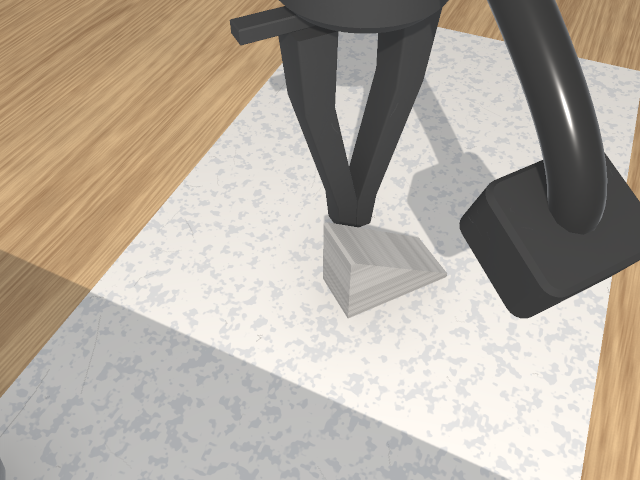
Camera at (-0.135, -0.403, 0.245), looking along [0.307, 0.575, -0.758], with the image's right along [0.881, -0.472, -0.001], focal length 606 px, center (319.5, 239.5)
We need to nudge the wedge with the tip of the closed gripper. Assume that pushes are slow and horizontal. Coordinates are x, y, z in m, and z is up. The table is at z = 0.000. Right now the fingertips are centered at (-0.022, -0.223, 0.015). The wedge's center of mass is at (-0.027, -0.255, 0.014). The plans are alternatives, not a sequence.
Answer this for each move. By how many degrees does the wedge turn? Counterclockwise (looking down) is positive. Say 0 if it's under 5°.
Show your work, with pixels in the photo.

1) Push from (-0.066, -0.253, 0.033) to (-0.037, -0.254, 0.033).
Center of mass: (372, 266)
Path: (298, 271) to (357, 248)
The line of the push goes through the center of mass.
That leaves almost no lever to turn it.
Answer: 0

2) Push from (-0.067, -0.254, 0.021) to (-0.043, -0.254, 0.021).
Center of mass: (372, 266)
Path: (298, 287) to (344, 269)
The line of the push goes through the center of mass.
That leaves almost no lever to turn it.
Answer: 0

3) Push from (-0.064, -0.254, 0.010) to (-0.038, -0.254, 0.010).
Center of mass: (372, 266)
Path: (304, 298) to (352, 279)
The line of the push goes through the center of mass.
That leaves almost no lever to turn it.
Answer: 0

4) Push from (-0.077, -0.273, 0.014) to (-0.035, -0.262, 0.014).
Center of mass: (372, 266)
Path: (297, 336) to (366, 283)
Looking along the push, its line passes 0.005 m right of the center of mass.
Pushing on the right turns it counterclockwise.
Answer: 8

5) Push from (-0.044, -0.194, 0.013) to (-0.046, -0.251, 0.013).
Center of mass: (372, 266)
Path: (287, 200) to (335, 276)
Looking along the push, its line passes 0.018 m right of the center of mass.
Pushing on the right turns it counterclockwise.
Answer: 24

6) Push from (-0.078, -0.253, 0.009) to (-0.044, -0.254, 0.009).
Center of mass: (372, 266)
Path: (276, 310) to (342, 284)
The line of the push goes through the center of mass.
That leaves almost no lever to turn it.
Answer: 0

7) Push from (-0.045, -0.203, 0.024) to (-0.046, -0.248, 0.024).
Center of mass: (372, 266)
Path: (291, 197) to (332, 259)
Looking along the push, its line passes 0.019 m right of the center of mass.
Pushing on the right turns it counterclockwise.
Answer: 21
